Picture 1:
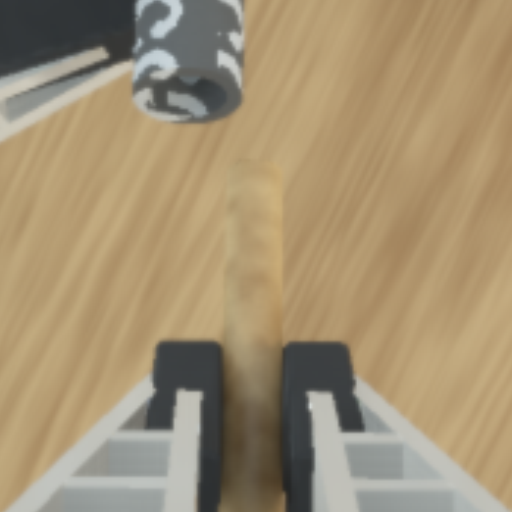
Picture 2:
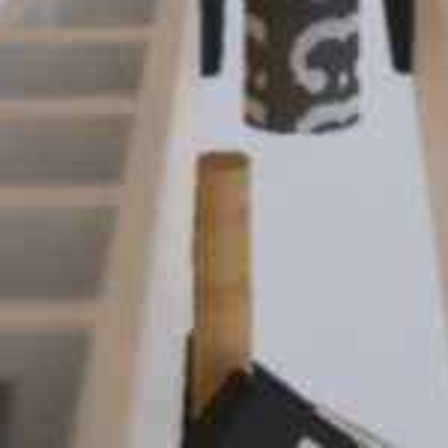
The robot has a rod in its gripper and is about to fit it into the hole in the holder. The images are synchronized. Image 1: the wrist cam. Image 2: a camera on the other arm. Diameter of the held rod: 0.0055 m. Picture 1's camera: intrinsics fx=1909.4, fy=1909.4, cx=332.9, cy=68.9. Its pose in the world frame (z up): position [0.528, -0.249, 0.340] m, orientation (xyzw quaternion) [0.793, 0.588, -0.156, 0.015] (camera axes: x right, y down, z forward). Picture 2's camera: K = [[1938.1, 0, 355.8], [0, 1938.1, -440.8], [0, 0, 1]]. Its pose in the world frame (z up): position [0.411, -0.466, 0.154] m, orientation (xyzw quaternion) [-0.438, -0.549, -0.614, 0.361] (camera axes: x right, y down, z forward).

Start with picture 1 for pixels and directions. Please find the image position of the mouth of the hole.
(187,96)
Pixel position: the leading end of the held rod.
(254,170)
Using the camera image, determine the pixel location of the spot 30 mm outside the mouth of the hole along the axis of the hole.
(178,392)
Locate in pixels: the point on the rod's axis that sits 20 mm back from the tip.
(252,363)
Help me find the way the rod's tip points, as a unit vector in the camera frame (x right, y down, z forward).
[-0.01, -0.85, 0.53]
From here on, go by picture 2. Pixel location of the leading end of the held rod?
(221,158)
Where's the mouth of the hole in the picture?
(301,117)
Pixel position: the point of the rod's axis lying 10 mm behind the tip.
(221,266)
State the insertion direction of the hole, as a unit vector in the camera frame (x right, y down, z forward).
[0.00, -1.00, 0.00]
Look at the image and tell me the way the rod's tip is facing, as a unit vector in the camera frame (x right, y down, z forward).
[0.00, -1.00, 0.00]
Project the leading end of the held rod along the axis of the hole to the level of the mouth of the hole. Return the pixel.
(221,105)
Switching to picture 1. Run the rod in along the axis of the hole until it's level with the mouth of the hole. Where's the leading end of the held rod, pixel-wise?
(255,127)
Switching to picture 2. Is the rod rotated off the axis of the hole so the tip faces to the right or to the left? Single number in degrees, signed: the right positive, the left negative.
0
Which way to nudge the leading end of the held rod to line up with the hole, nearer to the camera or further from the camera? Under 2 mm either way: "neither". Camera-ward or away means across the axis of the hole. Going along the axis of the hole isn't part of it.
nearer
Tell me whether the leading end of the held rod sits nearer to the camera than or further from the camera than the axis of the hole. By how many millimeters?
4.5 mm further
